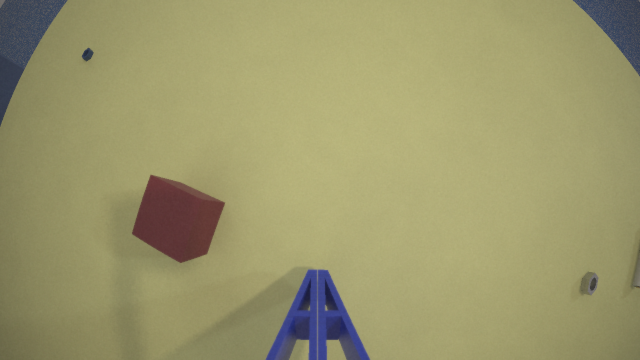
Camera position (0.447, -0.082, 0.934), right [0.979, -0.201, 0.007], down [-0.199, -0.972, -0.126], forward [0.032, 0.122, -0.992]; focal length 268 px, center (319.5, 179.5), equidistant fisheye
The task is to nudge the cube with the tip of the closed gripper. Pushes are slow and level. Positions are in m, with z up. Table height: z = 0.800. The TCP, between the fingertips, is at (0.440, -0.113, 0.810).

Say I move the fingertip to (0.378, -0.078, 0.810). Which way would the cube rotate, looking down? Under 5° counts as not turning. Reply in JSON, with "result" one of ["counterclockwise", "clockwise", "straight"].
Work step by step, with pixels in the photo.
The push goes from (317, 281) to (182, 230).
In the photo, it goes mostly left.
The center of mass is at (179, 217). Projected to the push's height, it's at (184, 217).
The push's line passes below the center of mass.
Pushing left, below the center of mass, turns it clockwise.
Answer: {"result": "clockwise"}
